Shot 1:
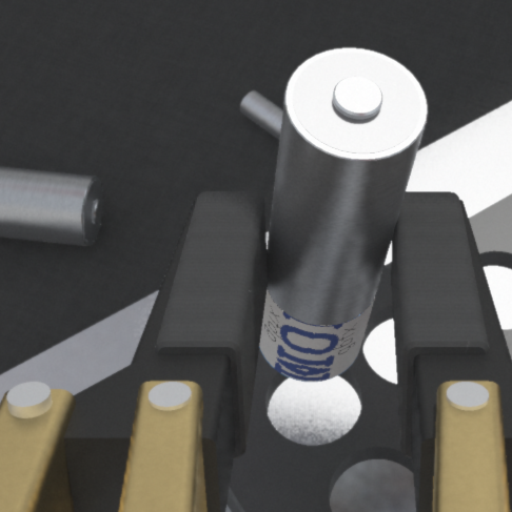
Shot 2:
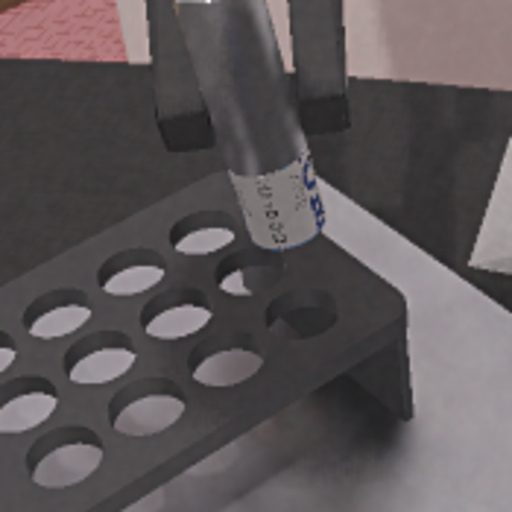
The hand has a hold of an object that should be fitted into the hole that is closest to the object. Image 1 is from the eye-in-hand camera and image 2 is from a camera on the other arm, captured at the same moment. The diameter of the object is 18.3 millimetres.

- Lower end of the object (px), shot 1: (309, 335)
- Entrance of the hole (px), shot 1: (313, 399)
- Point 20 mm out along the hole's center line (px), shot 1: (311, 353)
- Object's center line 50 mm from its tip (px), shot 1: (343, 169)
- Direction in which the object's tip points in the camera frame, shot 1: [-0.12, 0.55, 0.83]
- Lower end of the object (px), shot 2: (288, 225)
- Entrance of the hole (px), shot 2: (302, 312)
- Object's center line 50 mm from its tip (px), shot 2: (231, 40)
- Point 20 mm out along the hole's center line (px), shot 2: (291, 249)
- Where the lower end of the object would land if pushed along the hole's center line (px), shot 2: (302, 312)
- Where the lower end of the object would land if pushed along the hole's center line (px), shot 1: (313, 400)
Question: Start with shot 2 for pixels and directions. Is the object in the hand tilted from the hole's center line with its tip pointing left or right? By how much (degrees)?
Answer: Right, 7 degrees
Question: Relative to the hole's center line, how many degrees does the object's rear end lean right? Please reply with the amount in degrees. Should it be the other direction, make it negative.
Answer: -7
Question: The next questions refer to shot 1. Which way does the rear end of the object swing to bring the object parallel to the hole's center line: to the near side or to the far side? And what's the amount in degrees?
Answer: Far side, 1 degree
